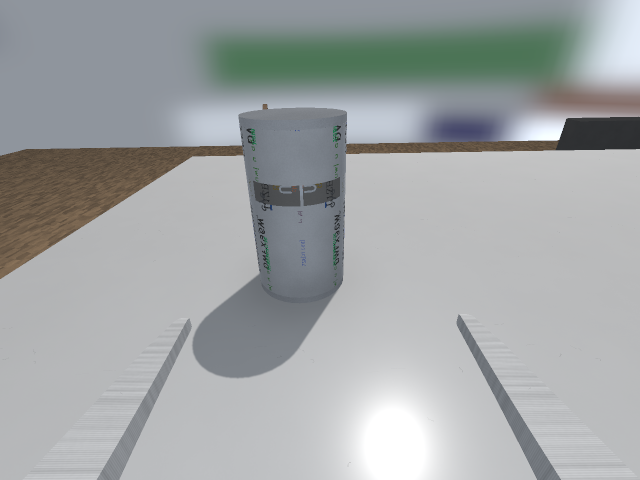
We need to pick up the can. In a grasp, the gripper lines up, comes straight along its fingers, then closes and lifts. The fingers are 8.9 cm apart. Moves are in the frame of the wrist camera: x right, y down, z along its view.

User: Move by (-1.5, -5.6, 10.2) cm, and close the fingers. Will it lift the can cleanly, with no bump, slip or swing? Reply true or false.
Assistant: true

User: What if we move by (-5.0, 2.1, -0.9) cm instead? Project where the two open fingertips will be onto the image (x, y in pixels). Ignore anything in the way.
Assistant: (12, 400) and (304, 396)

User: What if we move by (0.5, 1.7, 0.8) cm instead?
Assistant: (214, 363) and (461, 360)

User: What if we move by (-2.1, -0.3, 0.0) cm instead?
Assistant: (128, 311) and (394, 308)

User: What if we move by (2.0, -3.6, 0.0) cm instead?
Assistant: (248, 214) and (517, 210)

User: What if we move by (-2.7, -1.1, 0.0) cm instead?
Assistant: (110, 289) and (377, 286)

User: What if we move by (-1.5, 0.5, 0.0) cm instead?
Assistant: (146, 336) and (413, 332)

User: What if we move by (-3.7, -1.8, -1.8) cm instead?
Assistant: (30, 273) and (352, 268)

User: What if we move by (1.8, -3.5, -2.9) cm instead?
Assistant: (214, 209) and (586, 203)
